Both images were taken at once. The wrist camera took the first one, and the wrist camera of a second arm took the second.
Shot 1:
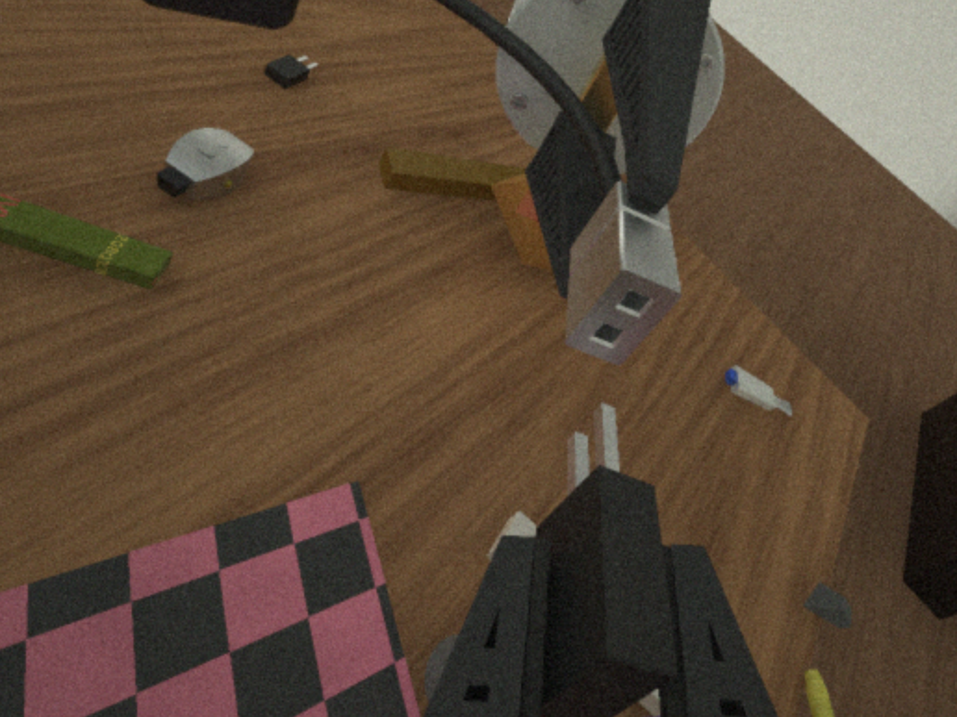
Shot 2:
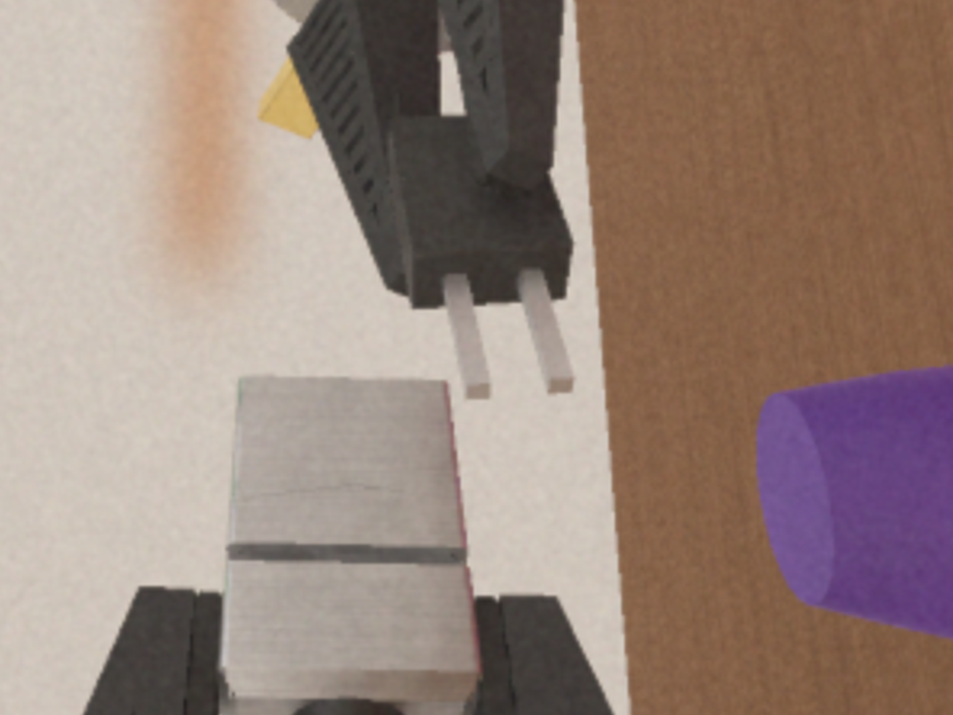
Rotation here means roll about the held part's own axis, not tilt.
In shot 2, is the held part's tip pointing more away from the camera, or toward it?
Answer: Toward
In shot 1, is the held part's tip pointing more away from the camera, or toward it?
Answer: Away
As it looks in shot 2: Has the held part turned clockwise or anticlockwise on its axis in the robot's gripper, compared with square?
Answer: Anticlockwise
